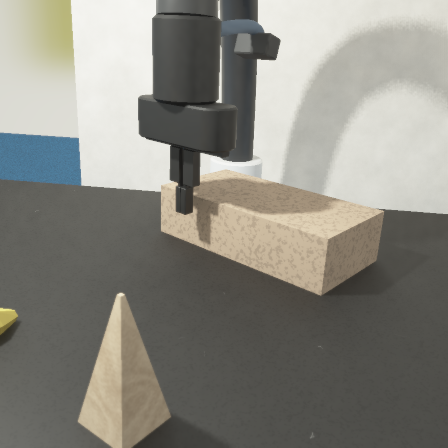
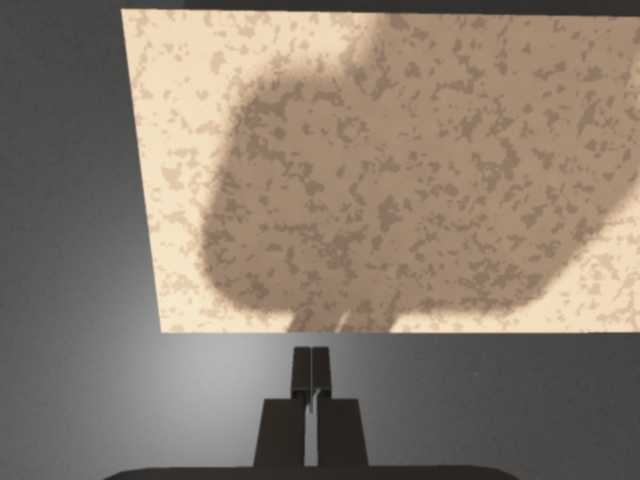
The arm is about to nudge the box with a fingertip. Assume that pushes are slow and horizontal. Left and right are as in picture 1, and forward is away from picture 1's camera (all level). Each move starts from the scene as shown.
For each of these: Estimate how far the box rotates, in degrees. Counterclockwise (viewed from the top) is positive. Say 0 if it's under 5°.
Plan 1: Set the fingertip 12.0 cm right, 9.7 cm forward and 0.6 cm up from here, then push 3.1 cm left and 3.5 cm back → 9
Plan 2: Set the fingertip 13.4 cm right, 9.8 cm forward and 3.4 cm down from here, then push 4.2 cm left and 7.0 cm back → 0
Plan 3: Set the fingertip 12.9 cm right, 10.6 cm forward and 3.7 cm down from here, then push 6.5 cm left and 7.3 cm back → 17
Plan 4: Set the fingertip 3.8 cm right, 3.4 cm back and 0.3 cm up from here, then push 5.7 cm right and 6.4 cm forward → 0
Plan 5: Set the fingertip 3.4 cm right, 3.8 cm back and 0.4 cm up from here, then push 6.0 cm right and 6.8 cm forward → 0
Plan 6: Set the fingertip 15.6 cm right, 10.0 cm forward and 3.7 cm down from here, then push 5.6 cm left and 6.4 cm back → 0
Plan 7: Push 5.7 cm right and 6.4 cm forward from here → -26
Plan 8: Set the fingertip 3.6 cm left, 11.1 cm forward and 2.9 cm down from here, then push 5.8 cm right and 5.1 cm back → 0
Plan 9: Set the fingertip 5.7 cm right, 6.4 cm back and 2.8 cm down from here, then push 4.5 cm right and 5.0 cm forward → 13
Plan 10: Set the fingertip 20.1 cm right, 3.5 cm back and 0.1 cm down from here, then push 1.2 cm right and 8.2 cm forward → 20
